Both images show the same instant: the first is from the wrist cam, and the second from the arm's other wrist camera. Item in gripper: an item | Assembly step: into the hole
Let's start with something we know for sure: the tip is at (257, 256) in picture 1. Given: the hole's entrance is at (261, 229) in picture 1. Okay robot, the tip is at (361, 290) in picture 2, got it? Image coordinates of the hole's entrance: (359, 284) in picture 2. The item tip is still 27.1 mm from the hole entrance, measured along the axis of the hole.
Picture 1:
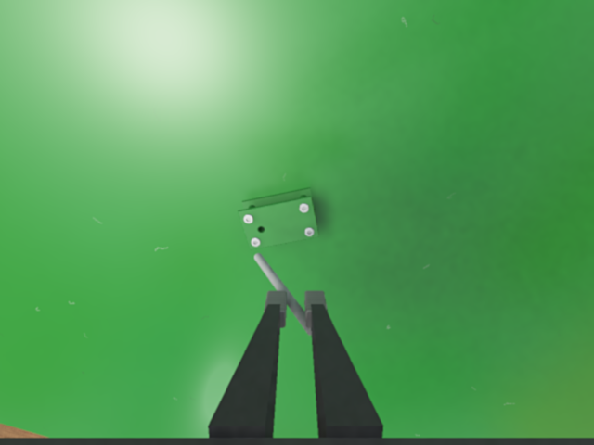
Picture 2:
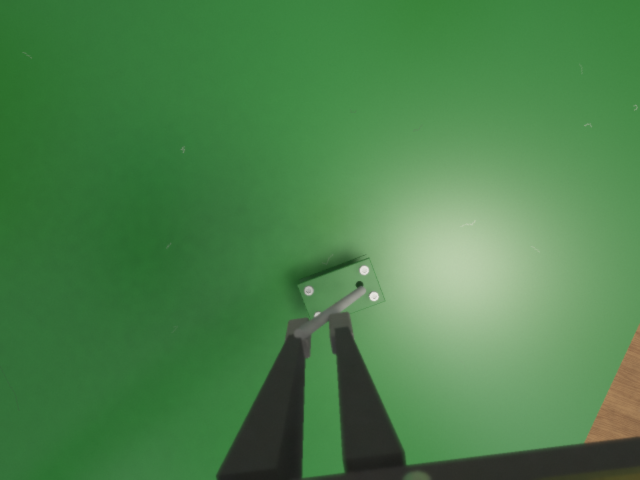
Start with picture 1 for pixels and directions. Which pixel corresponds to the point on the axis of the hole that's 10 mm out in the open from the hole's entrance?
(259, 237)

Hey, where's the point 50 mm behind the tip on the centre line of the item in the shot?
(300, 315)

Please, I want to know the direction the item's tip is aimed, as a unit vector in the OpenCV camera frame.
[-0.45, -0.38, 0.81]

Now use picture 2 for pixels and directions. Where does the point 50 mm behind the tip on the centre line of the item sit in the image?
(312, 325)

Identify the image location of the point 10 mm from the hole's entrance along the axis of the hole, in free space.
(361, 288)

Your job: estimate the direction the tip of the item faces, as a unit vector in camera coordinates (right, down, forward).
[0.47, -0.12, 0.87]

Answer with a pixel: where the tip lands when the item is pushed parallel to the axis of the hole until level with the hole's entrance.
(357, 280)

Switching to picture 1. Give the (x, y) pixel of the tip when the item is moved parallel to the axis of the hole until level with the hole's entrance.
(262, 233)

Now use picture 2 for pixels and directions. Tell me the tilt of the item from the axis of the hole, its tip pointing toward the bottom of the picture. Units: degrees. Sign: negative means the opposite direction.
-3.7

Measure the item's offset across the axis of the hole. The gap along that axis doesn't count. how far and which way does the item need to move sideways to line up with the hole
1.4 mm right

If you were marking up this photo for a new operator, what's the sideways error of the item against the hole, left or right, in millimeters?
Left, 1.4 mm

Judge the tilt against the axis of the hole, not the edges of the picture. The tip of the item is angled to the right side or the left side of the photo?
It is angled to the right side.

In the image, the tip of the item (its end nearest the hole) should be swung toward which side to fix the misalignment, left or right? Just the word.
left

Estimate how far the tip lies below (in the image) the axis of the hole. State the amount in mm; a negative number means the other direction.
-2.7

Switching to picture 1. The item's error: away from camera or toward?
Away from the camera.

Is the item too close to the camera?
No.
